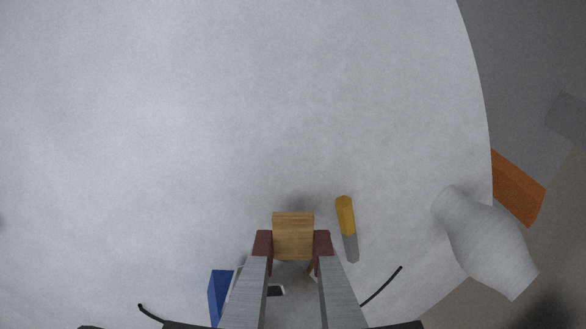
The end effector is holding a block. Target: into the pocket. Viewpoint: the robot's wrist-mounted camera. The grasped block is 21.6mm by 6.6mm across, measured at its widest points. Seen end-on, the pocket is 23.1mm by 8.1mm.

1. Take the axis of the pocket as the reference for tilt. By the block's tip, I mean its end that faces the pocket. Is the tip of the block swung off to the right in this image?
Yes.
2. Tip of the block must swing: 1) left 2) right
1
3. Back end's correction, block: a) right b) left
a
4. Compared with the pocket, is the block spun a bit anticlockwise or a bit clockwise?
clockwise
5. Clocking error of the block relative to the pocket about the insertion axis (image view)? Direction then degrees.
CW 20 deg
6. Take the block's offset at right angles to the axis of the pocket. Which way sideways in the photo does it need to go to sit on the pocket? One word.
left
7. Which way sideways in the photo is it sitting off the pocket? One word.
right
